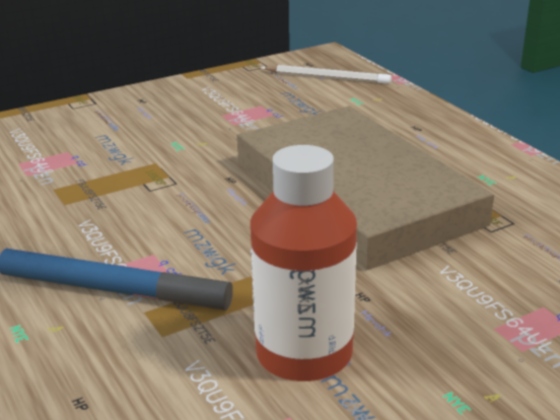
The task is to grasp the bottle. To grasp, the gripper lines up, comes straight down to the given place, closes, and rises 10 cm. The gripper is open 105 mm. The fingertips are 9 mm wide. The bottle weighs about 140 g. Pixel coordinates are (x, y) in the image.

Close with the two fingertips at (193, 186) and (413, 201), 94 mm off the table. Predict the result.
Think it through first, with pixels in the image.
Way in: clear.
The fingers overlap it by 19 mm from their tips.
Width at the pads: 28 mm
Once gripped, the pads press on it head-on.
Weight: about 140 g
Center of mass: (303, 274), 0 mm horizontally from the middle of where it's gripped
The pads can hold that.
Answer: It's held firmly, and lifts cleanly.
